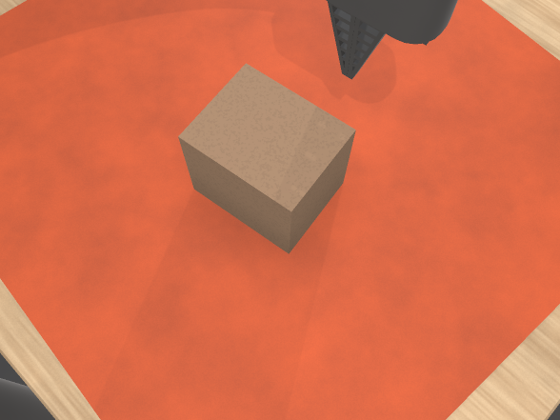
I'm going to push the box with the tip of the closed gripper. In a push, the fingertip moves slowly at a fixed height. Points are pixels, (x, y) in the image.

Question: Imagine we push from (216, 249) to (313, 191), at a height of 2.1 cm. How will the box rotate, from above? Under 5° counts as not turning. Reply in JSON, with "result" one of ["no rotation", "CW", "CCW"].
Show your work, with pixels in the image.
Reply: In the image, it goes mostly right.
The center of mass is at (268, 161). Projected to the push's height, it's at (268, 172).
The push's line passes below the center of mass.
Pushing right, below the center of mass, turns it counterclockwise.
Answer: {"result": "CCW"}
